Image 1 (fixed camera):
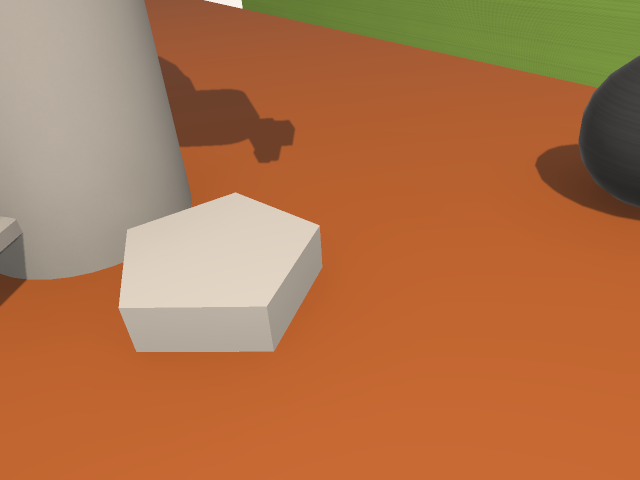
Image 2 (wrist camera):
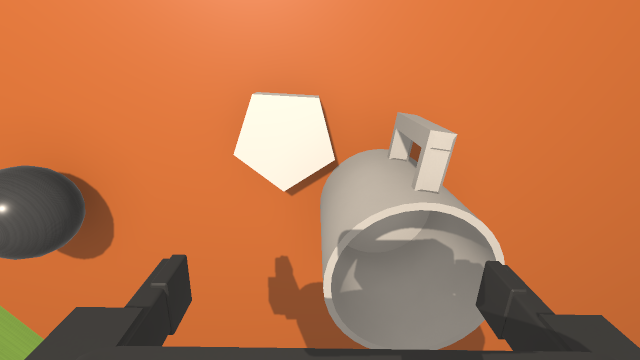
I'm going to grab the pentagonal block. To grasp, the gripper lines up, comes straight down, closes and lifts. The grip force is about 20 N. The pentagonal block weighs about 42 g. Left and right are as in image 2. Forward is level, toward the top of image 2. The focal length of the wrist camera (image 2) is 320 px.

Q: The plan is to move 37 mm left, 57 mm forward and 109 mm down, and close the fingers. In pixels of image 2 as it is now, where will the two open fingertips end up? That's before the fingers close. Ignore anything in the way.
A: [181, 94] and [353, 99]

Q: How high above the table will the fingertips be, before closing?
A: 6 mm

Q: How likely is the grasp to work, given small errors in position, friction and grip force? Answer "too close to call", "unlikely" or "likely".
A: likely

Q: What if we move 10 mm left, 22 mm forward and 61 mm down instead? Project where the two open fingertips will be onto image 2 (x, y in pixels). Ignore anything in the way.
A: [208, 170] and [413, 175]

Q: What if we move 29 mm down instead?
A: [213, 238] and [449, 243]
